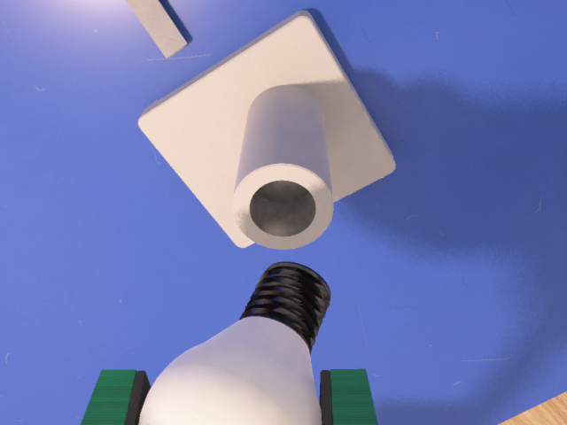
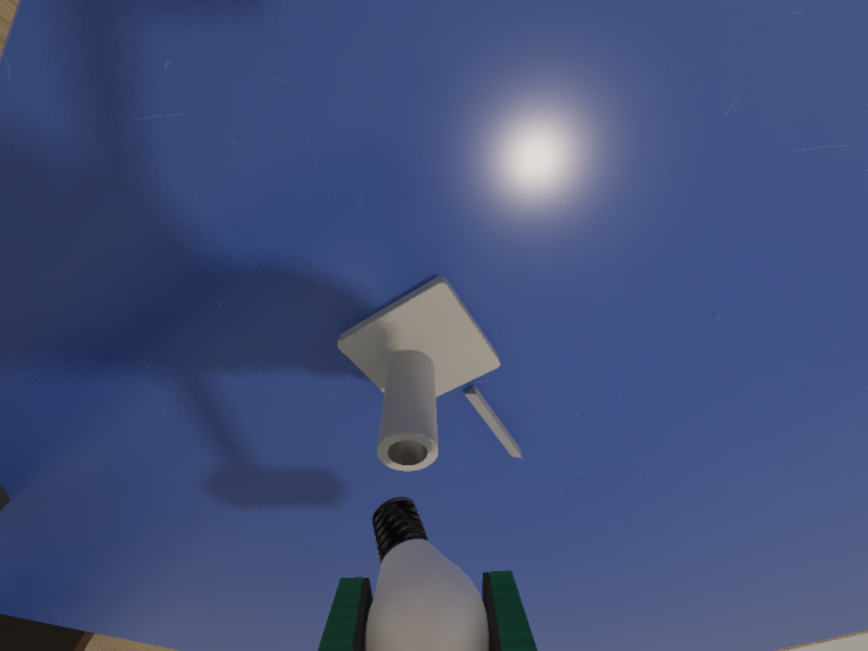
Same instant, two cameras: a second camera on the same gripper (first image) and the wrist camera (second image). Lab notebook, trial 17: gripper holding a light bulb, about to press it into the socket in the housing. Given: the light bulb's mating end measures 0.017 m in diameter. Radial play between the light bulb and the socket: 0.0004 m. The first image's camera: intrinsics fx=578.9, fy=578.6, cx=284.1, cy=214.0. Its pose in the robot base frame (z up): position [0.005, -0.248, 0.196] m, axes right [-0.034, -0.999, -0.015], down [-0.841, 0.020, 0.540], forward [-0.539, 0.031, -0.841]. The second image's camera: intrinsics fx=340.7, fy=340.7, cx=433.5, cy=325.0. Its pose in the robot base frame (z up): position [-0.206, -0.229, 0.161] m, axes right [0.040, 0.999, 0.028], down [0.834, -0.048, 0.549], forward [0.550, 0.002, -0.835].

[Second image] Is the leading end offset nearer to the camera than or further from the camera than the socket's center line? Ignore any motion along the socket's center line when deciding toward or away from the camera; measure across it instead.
Nearer

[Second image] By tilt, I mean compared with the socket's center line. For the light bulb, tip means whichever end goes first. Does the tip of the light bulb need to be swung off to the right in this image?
Yes.

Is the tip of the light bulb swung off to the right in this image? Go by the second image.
No.

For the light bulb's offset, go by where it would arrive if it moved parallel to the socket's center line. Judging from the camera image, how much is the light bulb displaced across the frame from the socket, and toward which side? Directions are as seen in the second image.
4 mm toward the left

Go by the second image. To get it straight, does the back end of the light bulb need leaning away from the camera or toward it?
Away from the camera

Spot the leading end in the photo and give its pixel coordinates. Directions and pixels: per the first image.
(297, 286)

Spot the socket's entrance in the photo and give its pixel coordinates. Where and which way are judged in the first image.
(282, 209)

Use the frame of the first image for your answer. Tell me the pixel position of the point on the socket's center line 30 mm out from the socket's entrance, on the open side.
(280, 281)

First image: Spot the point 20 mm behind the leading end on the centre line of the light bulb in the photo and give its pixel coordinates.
(265, 356)

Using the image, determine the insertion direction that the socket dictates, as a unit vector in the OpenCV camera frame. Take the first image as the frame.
[0.02, -0.54, 0.84]

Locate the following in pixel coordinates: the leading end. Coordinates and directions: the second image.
(394, 512)

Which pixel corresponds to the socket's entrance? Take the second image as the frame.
(407, 453)

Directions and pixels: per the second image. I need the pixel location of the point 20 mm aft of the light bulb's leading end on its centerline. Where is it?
(409, 567)

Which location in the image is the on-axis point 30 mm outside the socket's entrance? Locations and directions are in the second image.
(404, 523)

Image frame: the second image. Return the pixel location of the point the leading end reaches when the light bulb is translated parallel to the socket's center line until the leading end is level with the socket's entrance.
(398, 448)

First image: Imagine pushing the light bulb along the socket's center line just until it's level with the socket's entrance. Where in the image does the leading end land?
(296, 219)
